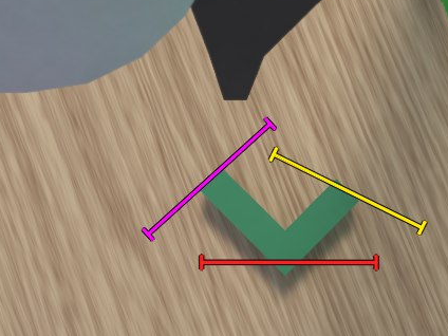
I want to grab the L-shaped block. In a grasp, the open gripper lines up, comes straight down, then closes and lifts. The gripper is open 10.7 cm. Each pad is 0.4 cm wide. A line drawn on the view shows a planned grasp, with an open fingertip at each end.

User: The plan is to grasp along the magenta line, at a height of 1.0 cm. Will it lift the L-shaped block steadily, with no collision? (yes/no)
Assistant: no
